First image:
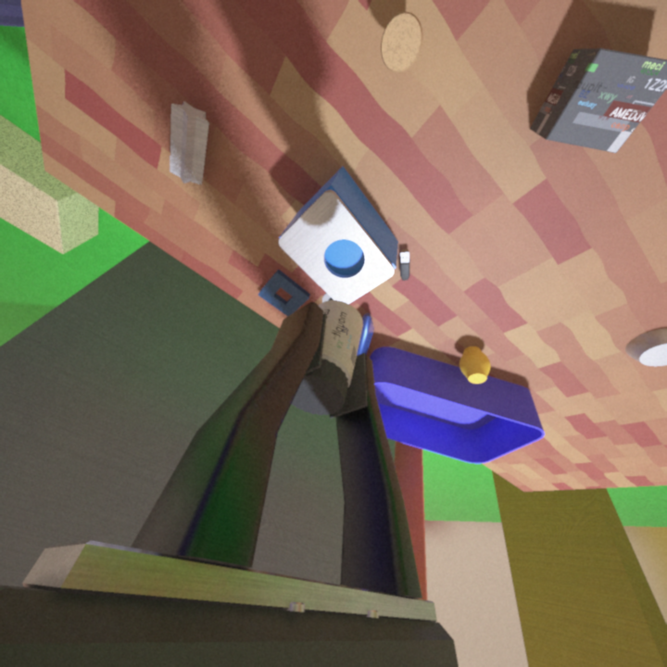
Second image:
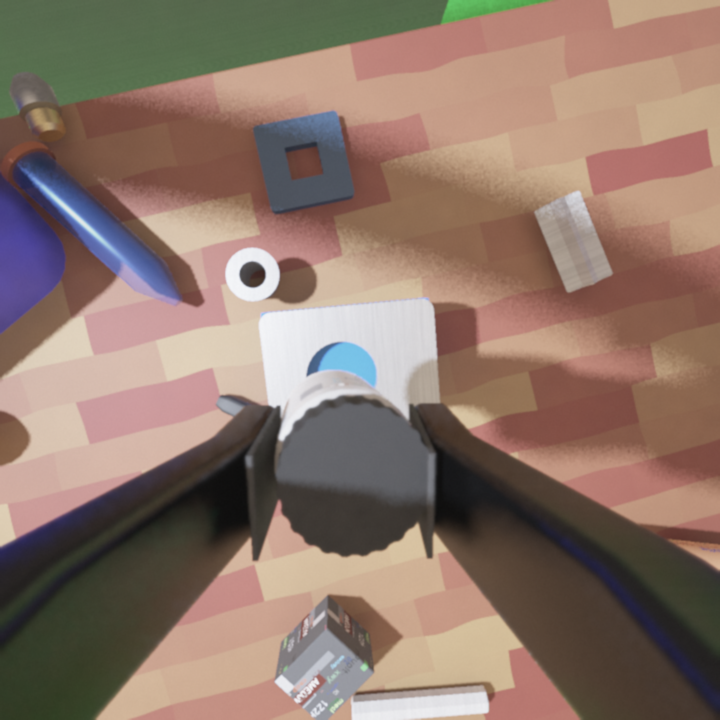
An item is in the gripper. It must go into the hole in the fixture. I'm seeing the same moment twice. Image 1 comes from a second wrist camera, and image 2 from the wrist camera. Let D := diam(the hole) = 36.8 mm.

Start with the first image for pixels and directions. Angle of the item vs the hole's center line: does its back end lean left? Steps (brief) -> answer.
Leading end at [337, 320]
50 mm back along its center line: [318, 376]
If it were straight, that would be at [326, 378]
The difference has a component of 8.1 px left
At about 1.87 px/mm, that's 8.1 / 1.87 = 4.3 mm
Its back end leans asin(4.3 / 50) = 5° that way, so its leading end points right
So: yes
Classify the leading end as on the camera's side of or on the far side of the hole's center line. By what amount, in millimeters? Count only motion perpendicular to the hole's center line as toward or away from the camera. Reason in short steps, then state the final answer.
Leading end at [337, 320], hole at [344, 259]
Gap along the axis ≈ 79.1 mm
Pushed straight in, it lands at [348, 264]
Its miss has a component of 3.4 px away from the camera
Scale that way ≈ 1.05 px/mm
Offset = 3.4 / 1.05 = 3.2 mm
So: far side, 3.2 mm
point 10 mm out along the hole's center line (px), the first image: [343, 265]
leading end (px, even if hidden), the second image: [333, 419]
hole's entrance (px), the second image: [341, 377]
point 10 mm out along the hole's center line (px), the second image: [342, 380]
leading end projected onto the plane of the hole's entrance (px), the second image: [331, 378]
